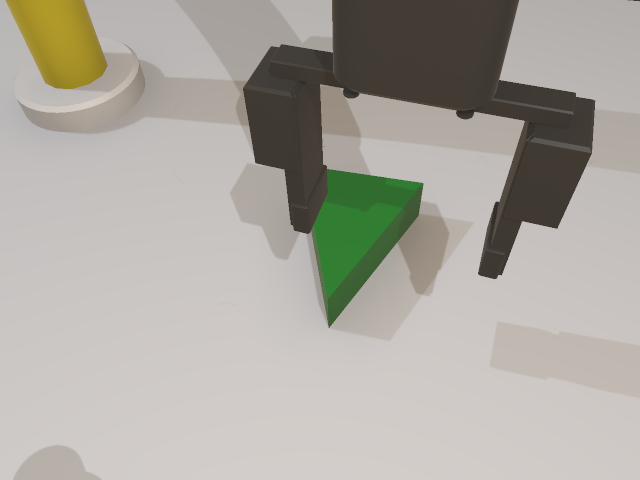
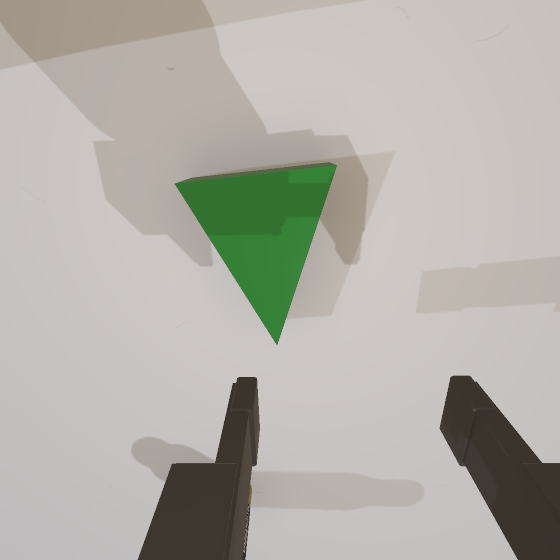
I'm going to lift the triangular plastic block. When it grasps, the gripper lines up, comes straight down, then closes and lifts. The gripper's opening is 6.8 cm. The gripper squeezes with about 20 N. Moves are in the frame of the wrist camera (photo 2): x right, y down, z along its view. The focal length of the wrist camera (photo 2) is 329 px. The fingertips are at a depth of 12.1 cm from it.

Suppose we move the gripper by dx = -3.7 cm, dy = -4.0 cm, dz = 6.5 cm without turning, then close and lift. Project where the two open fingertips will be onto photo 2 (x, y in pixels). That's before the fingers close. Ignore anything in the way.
(201, 290) and (320, 288)

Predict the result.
It's held firmly, and lifts cleanly.

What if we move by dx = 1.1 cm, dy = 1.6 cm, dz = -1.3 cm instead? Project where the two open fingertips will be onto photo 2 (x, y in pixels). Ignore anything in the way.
(288, 467) and (497, 467)
